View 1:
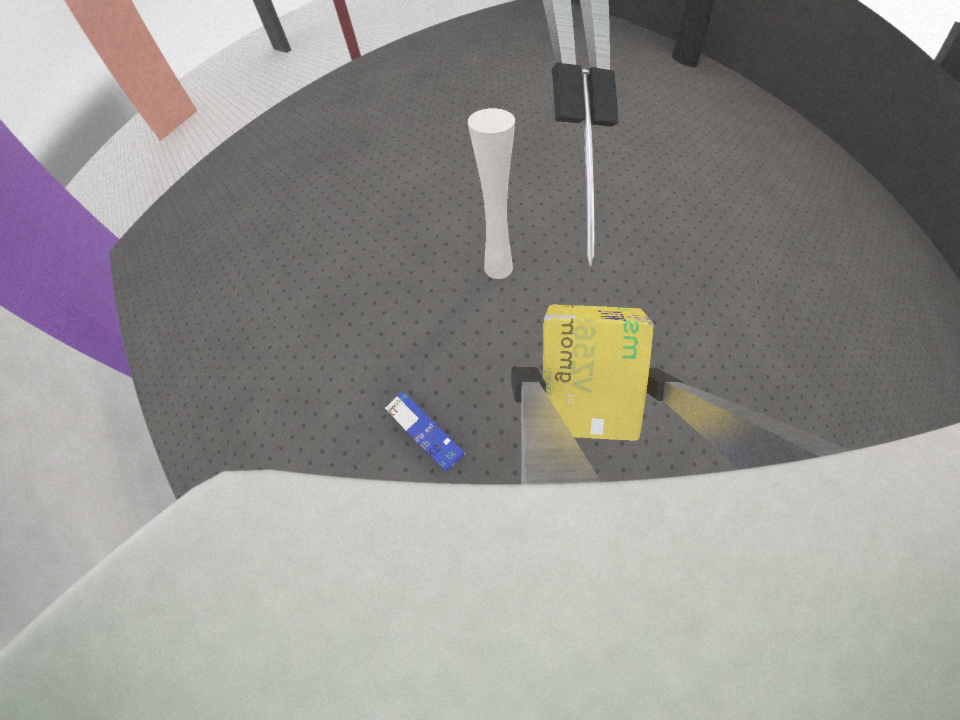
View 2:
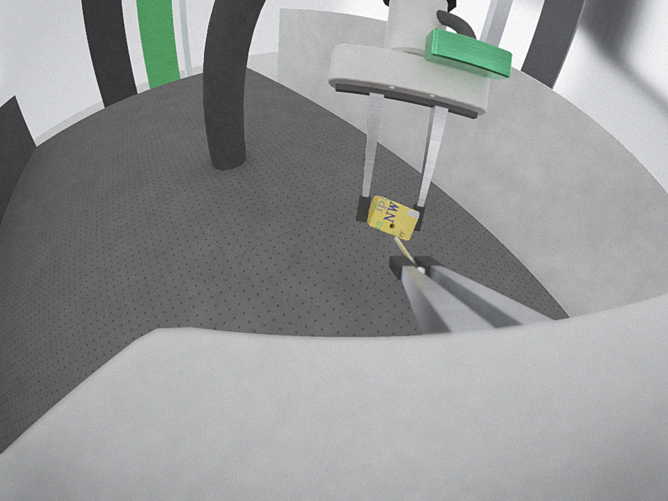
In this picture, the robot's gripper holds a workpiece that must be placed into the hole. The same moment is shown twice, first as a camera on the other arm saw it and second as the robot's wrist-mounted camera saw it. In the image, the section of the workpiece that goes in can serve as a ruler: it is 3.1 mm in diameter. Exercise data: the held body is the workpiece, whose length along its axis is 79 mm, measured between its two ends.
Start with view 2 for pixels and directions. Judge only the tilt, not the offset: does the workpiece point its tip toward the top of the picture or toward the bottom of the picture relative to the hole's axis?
Up
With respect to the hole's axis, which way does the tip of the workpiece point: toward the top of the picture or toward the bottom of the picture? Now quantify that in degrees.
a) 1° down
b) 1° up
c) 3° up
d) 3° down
c
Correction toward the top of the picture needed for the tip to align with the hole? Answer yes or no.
Yes
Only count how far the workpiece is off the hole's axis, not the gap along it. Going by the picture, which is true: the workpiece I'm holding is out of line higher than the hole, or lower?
lower
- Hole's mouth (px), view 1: [596, 309]
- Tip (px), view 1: [590, 266]
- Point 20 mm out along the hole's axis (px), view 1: [597, 254]
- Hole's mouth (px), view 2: [392, 226]
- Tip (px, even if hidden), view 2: [395, 237]
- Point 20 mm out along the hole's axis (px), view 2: [396, 229]
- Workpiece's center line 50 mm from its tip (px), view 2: [408, 256]
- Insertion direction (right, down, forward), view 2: [0.05, -0.23, 0.97]
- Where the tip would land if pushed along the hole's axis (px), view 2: [392, 234]
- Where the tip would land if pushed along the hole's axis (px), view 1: [589, 305]
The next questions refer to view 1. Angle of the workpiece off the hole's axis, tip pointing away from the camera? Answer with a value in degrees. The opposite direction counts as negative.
-3
